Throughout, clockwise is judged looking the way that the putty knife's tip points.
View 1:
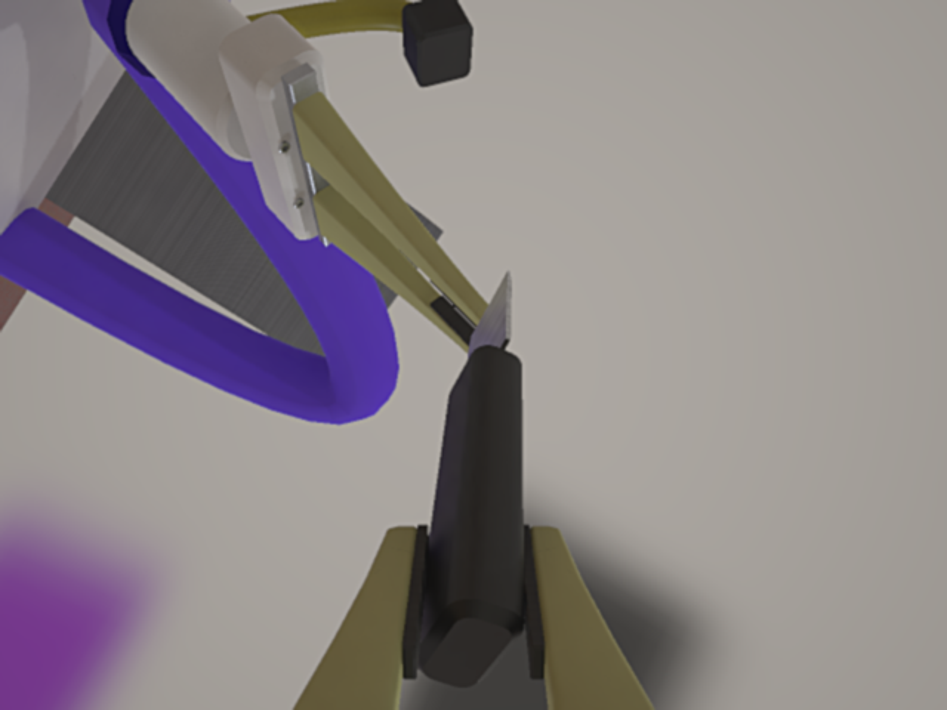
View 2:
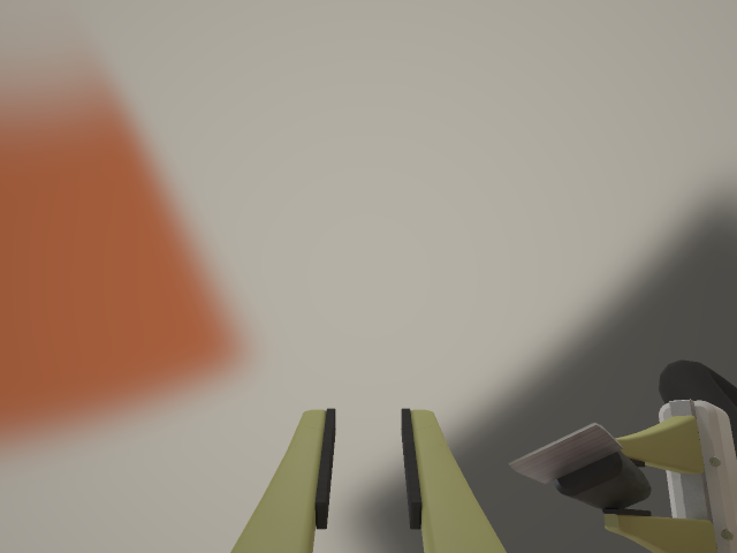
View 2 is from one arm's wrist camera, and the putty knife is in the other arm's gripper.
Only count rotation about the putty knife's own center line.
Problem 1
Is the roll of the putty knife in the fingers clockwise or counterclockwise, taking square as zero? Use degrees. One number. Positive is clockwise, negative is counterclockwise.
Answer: 24.8

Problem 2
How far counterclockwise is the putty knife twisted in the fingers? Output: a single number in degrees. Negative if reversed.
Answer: -24.8
